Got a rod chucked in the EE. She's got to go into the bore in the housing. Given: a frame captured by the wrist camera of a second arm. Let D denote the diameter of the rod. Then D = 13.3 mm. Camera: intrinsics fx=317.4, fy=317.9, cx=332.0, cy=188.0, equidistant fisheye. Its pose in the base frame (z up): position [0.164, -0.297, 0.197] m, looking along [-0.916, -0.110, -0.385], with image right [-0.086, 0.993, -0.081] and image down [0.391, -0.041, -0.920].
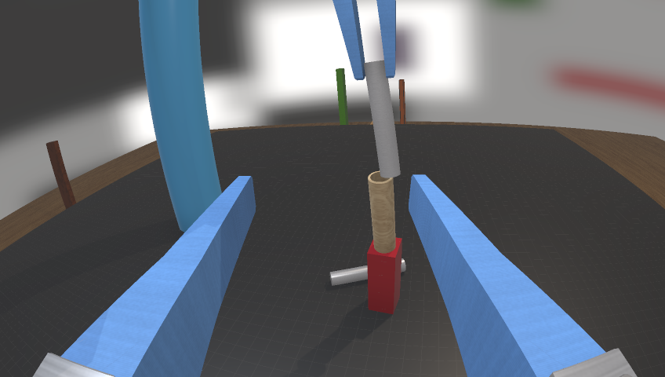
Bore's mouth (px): (380, 176)
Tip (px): (390, 174)
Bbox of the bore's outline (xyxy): [370, 171, 390, 181]
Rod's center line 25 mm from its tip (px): (385, 136)
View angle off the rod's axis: 71°
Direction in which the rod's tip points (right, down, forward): [0.17, 0.92, 0.34]
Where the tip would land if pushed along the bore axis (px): (390, 176)
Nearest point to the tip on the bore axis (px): (380, 174)

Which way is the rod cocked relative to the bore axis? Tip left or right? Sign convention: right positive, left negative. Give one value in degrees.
3

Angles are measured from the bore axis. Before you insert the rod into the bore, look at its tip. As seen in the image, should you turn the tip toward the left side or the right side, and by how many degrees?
The left side, 3 degrees

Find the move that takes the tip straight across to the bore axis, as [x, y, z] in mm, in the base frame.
[-1.4, -6.6, -0.1]

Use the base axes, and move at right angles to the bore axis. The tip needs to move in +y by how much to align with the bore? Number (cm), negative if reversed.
-0.7

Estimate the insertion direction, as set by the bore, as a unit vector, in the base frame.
[-0.15, 0.05, -0.99]

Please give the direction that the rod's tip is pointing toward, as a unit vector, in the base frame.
[0.03, 0.10, -0.99]

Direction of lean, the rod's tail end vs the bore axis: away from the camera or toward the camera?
Away
